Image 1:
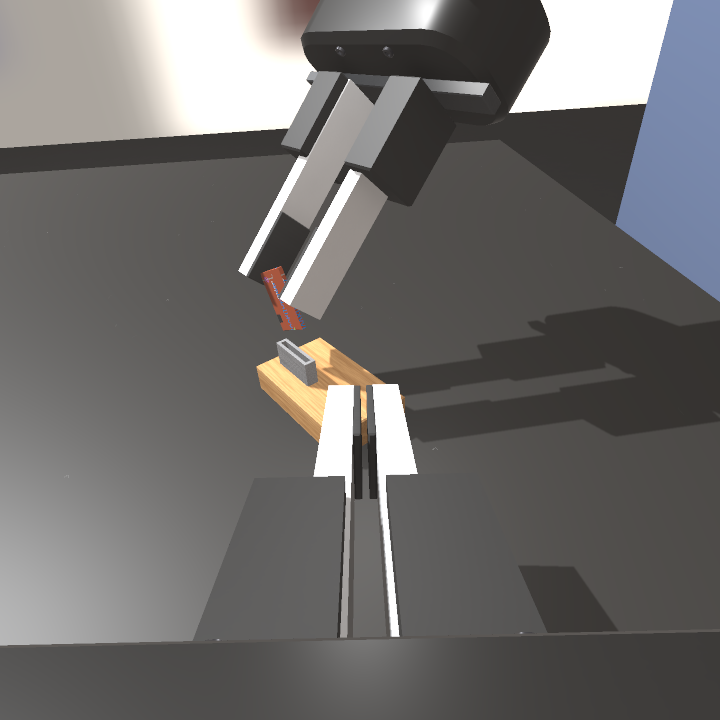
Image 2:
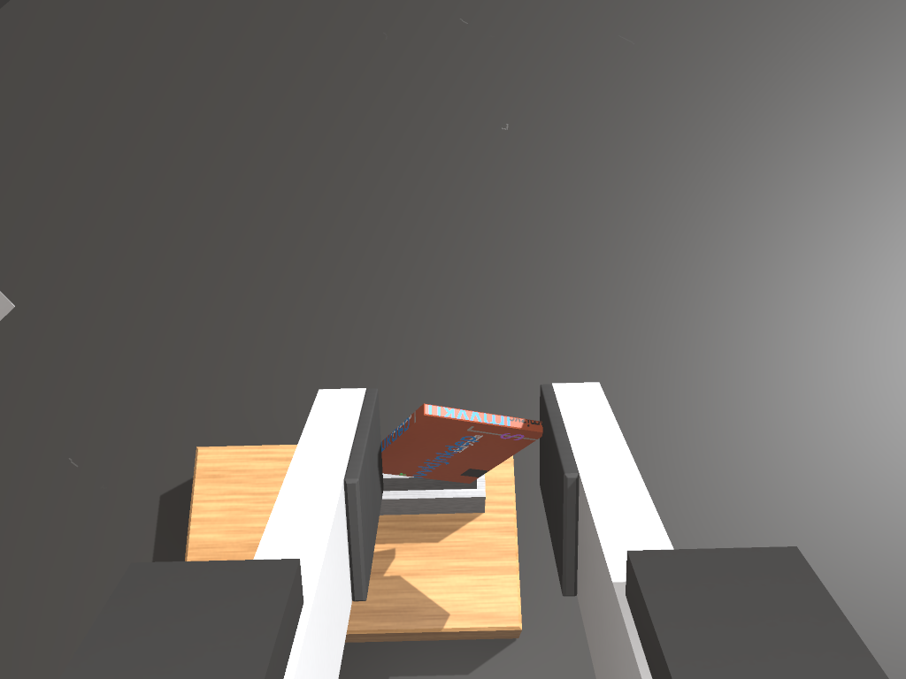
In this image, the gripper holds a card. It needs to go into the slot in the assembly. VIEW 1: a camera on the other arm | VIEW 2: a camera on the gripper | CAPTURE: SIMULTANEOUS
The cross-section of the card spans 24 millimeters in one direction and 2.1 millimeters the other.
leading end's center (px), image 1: [294, 329]
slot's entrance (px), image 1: [295, 351]
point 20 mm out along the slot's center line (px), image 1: [289, 318]
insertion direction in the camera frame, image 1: [0.05, 0.81, 0.58]
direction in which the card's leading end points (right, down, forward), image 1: [0.34, 0.91, 0.25]
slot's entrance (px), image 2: [419, 483]
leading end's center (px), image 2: [415, 472]
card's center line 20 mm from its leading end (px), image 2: [458, 440]
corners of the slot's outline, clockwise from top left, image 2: [362, 478], [476, 475], [477, 488], [362, 491]
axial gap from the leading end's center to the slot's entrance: 13.0 mm
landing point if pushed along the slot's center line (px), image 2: [419, 490]
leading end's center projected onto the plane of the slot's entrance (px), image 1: [297, 350]

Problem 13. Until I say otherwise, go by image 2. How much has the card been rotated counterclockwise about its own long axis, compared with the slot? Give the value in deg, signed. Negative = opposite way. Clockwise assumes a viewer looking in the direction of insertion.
0

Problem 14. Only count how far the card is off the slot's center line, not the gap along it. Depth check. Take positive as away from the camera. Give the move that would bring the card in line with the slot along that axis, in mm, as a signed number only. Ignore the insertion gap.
+1.4

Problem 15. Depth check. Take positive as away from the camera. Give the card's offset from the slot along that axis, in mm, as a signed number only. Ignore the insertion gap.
-1.4

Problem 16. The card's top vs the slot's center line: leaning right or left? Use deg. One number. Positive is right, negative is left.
26
